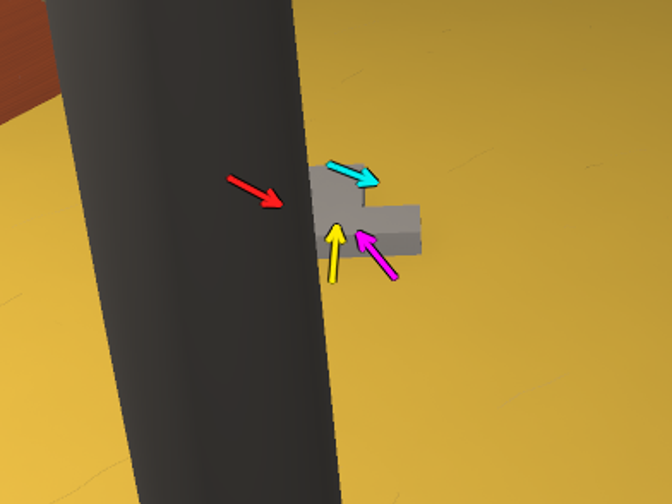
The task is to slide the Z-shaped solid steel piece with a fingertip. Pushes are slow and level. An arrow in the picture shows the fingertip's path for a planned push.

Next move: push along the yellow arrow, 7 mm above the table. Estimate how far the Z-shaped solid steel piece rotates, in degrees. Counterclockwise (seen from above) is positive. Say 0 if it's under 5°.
0
